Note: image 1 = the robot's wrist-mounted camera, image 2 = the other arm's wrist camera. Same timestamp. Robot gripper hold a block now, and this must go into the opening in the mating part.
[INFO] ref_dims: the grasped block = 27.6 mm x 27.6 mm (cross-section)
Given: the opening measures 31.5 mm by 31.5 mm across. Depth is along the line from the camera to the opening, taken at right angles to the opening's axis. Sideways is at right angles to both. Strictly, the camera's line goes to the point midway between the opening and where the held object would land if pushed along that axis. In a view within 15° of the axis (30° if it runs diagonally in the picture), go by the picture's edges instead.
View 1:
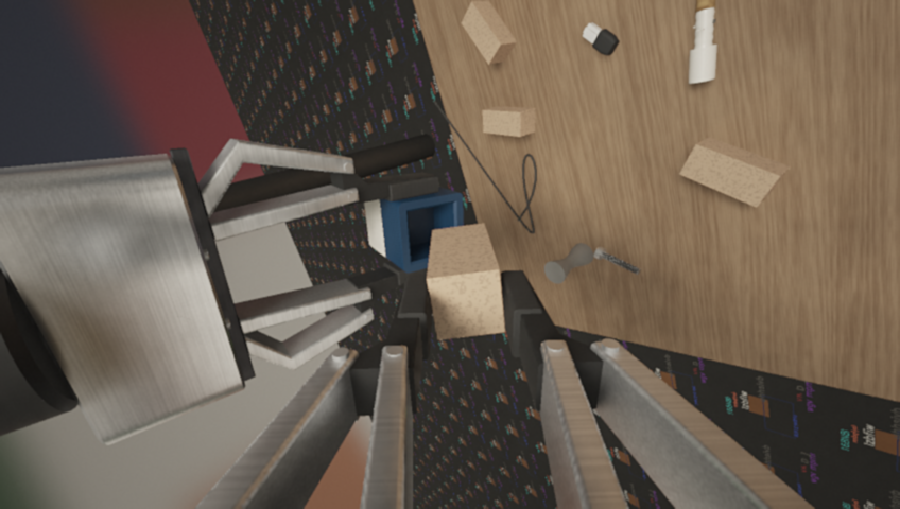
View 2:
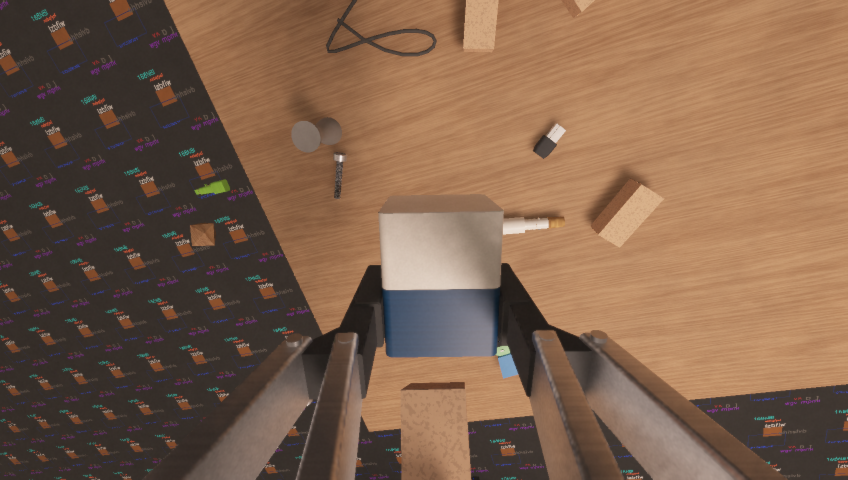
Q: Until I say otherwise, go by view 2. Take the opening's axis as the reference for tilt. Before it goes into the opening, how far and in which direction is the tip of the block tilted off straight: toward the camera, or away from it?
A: 32° away from the camera

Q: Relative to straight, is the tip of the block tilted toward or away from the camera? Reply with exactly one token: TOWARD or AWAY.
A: AWAY

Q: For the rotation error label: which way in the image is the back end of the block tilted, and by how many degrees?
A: Right, 2°

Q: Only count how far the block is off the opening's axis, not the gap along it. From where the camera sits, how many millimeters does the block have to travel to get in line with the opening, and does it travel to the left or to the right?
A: 2 mm, to the right

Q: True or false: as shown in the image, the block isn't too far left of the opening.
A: False
